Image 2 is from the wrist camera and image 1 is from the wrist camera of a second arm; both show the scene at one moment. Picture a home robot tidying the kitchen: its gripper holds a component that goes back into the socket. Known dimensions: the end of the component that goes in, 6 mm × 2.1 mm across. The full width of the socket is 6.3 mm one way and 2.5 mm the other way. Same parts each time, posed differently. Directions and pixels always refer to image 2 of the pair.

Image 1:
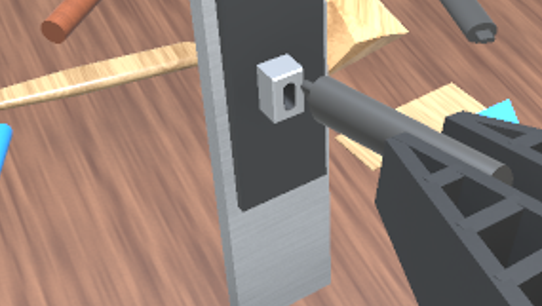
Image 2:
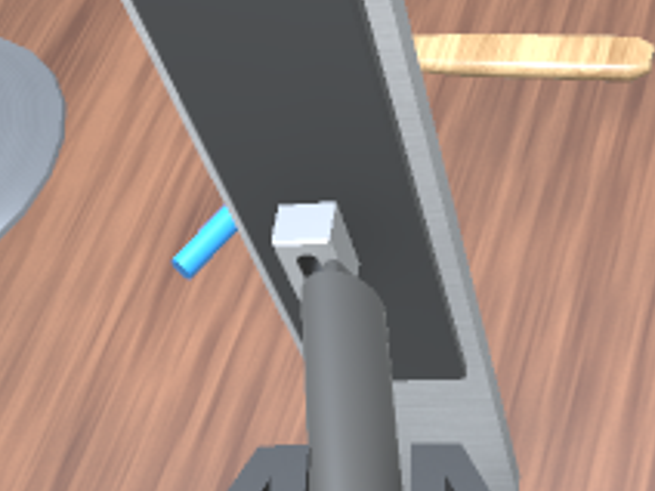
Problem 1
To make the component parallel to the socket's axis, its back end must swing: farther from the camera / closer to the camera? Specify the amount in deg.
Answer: 8° farther

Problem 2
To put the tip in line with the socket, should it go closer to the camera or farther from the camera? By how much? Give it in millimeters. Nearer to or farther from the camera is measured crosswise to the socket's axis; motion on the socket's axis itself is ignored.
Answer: 1.8 mm farther

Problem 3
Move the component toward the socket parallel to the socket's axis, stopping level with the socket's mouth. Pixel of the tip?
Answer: [342, 270]

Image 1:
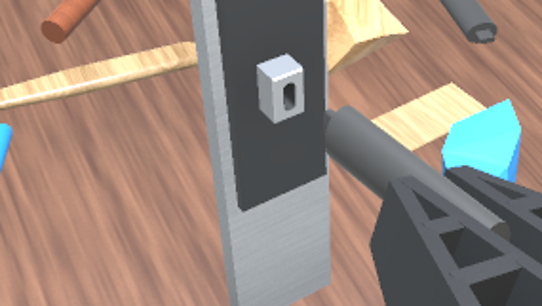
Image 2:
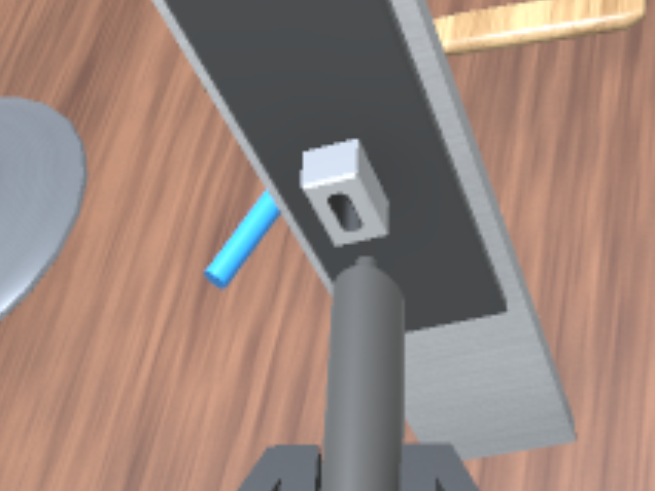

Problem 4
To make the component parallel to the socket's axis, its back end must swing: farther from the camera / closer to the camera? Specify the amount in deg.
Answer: 4° farther

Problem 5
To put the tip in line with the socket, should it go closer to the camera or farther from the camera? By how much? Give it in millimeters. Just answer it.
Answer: 0.3 mm closer

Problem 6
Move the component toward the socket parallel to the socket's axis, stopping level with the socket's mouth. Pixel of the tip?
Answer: [371, 216]

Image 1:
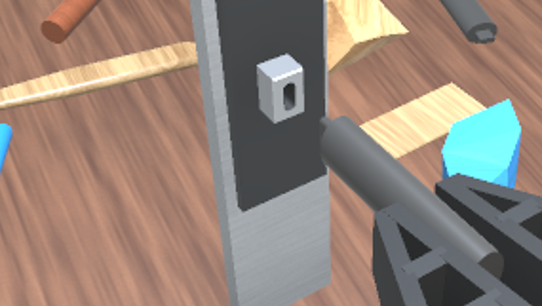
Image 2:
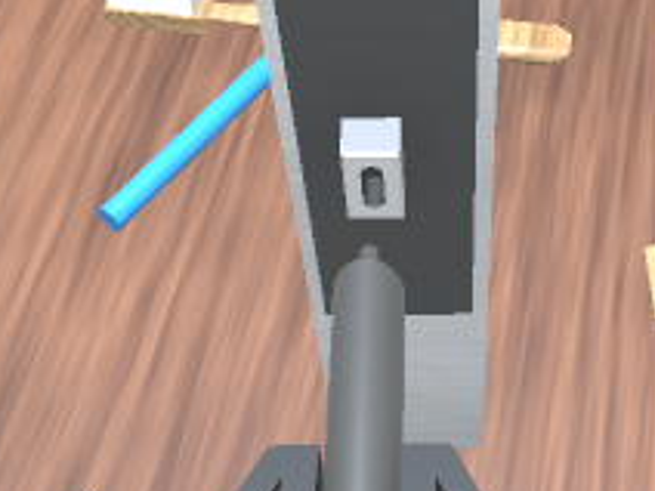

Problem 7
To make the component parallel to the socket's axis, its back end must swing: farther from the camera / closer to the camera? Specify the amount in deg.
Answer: 0°

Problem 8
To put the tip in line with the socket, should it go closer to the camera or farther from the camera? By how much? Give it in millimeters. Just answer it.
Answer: 0.0 mm

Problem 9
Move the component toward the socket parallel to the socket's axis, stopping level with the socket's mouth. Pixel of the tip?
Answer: [373, 187]
